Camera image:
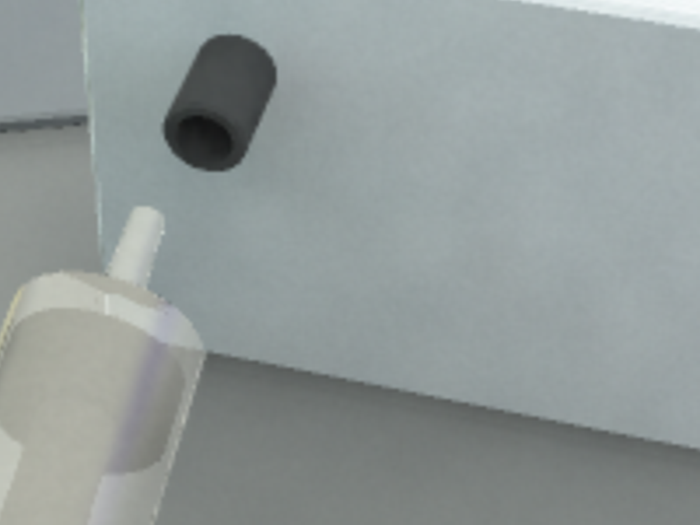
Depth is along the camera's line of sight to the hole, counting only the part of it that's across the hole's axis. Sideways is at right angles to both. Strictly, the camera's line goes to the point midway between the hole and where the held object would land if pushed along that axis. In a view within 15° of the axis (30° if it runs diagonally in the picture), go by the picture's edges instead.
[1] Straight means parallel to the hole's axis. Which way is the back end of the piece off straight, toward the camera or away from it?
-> Away from the camera, by 7°.

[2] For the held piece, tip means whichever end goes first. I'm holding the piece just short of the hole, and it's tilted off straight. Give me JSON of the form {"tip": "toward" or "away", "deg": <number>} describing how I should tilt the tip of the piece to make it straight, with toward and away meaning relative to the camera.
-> {"tip": "away", "deg": 7}

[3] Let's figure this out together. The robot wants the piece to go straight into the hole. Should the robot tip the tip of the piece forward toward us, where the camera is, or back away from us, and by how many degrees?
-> Back away from us, 7 degrees.

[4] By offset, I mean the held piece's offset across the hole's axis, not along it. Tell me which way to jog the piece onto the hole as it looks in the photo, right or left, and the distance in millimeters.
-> Right, 1.6 millimeters

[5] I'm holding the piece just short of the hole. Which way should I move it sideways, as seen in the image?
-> Right.

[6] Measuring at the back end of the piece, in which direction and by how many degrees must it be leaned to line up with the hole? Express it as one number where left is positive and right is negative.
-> +5°

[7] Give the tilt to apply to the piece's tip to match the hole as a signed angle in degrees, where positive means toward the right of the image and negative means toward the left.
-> +5°

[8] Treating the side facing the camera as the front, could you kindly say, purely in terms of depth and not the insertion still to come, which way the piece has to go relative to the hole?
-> Toward the back
